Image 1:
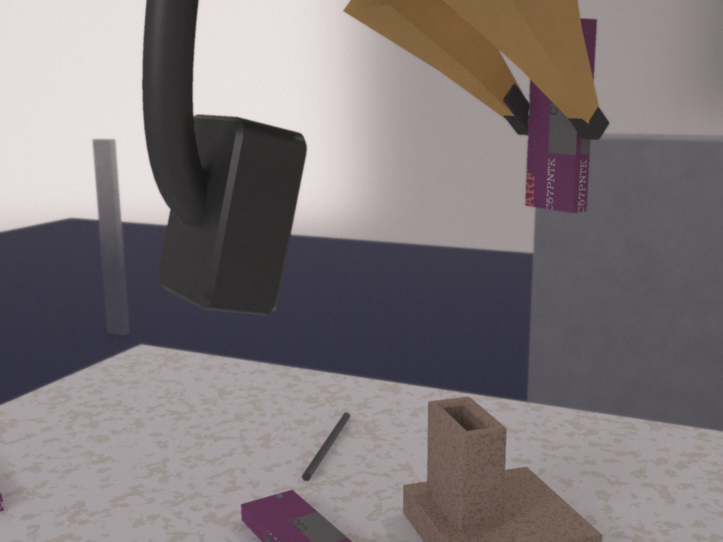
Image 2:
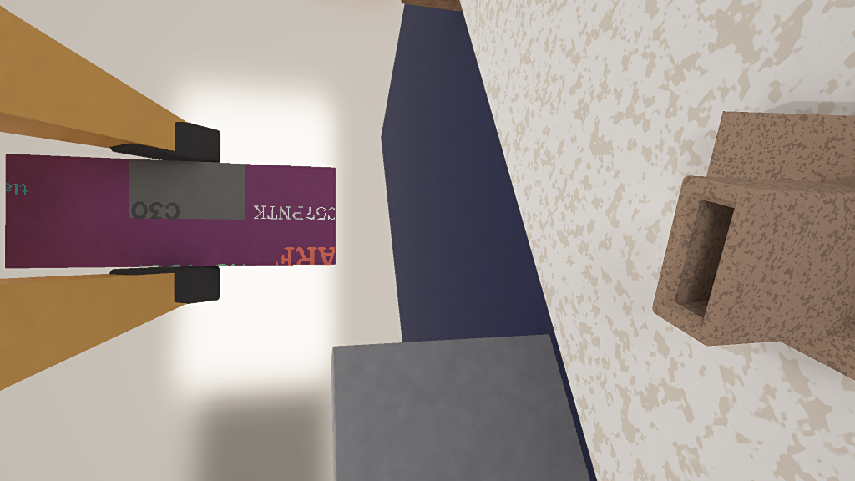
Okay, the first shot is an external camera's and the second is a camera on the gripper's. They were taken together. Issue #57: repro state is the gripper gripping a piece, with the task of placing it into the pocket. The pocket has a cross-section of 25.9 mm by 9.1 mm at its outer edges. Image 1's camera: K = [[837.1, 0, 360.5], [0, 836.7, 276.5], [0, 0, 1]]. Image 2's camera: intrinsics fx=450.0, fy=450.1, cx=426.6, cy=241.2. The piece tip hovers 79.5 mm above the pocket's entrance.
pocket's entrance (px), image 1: (465, 414)
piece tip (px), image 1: (555, 208)
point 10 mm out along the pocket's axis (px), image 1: (466, 390)
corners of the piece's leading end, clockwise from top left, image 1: (525, 205), (538, 204), (586, 211), (572, 213)
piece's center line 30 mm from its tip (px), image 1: (558, 128)
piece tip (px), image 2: (335, 217)
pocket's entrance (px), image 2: (696, 258)
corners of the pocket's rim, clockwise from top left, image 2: (694, 198), (728, 207), (698, 318), (669, 302)
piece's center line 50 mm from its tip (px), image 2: (113, 213)
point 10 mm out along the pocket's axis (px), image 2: (659, 259)
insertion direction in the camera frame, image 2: [0.97, 0.00, 0.25]
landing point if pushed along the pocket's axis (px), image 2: (604, 220)
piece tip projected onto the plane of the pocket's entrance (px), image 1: (545, 404)

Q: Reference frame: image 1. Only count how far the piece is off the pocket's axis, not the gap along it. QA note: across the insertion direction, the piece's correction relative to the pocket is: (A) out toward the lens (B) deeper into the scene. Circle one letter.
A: A

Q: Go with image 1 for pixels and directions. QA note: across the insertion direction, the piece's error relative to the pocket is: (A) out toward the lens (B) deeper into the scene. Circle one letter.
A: B

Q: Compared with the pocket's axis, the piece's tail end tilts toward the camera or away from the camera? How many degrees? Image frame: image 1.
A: 0 degrees

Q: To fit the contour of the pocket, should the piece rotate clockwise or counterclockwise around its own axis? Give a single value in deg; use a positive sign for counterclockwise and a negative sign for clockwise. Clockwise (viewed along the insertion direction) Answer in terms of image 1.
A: -18
